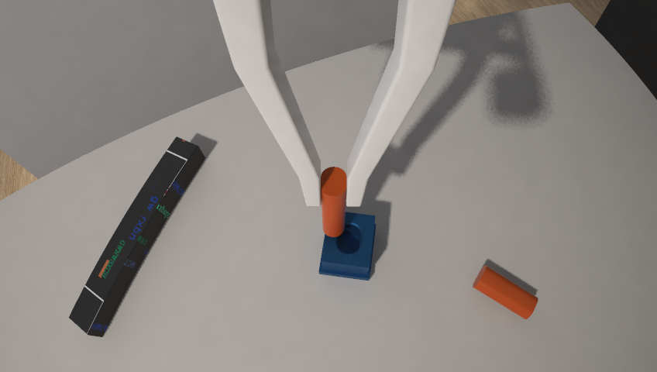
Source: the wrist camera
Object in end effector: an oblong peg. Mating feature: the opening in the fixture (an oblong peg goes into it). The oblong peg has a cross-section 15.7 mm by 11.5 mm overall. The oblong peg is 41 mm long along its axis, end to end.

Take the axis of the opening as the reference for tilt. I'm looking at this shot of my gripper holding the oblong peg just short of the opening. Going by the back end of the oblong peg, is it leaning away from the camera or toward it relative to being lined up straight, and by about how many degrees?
Away from the camera, 8°

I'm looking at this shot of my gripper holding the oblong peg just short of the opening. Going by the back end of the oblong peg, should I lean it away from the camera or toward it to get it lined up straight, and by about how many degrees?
Toward the camera, 8°

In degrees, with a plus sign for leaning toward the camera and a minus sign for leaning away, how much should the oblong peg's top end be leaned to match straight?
+8°

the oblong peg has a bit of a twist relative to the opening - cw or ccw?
ccw

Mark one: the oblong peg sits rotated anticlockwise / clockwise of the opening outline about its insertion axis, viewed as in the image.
anticlockwise

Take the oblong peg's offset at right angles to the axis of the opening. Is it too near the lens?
No

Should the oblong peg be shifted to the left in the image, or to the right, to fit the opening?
It should be shifted to the right.

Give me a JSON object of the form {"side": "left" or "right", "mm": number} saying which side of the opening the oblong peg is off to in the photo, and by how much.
{"side": "left", "mm": 9}
